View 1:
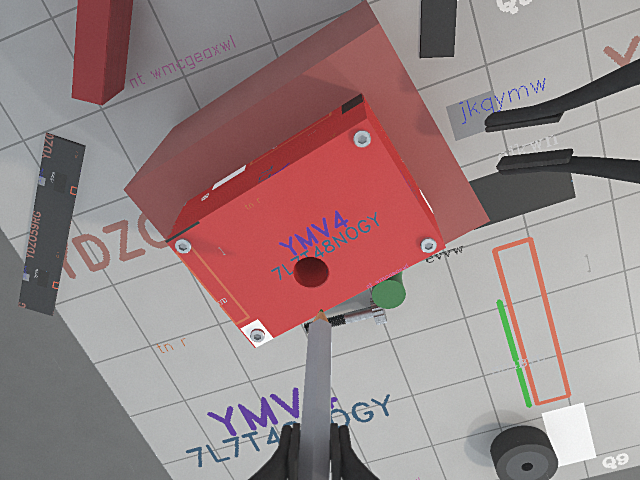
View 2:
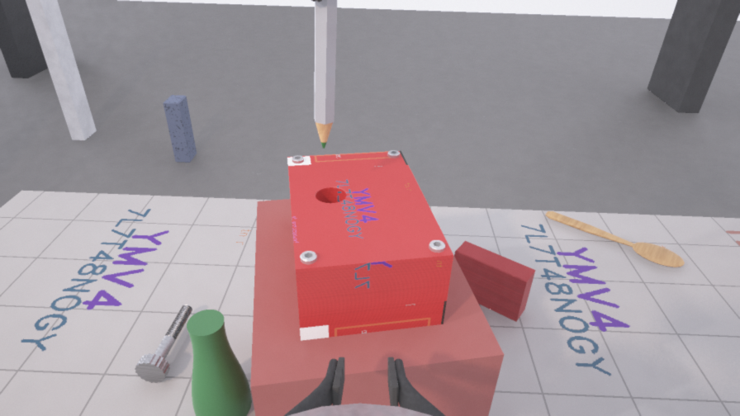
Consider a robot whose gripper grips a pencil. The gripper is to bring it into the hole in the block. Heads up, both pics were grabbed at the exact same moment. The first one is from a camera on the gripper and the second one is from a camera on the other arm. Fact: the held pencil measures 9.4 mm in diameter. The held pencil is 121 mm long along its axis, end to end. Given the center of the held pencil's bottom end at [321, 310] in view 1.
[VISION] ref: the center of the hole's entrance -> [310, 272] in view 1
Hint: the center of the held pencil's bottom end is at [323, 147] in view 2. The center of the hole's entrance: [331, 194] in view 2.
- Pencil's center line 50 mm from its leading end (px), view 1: [317, 395]
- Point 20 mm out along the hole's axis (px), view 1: [309, 298]
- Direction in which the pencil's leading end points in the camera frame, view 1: [0.03, -0.42, 0.91]
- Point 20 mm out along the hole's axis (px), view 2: [330, 157]
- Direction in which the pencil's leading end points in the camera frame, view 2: [-0.06, 0.84, 0.54]
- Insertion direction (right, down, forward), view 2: [-0.02, 0.84, 0.54]
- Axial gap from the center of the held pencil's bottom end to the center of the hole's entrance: 26.9 mm
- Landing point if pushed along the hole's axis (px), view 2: [325, 198]
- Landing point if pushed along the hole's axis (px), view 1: [322, 274]

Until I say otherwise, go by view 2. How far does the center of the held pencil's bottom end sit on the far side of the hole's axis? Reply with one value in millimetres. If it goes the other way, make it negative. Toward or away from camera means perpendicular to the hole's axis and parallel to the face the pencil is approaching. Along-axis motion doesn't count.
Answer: -3.9

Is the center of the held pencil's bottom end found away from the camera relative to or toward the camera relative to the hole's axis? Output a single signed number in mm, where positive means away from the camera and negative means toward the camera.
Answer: -3.9

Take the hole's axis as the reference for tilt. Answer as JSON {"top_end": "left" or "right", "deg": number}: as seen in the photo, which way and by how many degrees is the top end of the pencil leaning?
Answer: {"top_end": "right", "deg": 2.3}

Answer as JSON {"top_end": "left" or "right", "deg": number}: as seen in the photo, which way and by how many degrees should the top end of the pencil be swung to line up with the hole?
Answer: {"top_end": "left", "deg": 2.3}

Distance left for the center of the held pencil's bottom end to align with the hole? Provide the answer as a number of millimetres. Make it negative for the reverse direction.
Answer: -2.9

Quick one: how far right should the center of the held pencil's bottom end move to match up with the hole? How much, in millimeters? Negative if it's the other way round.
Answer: +2.9
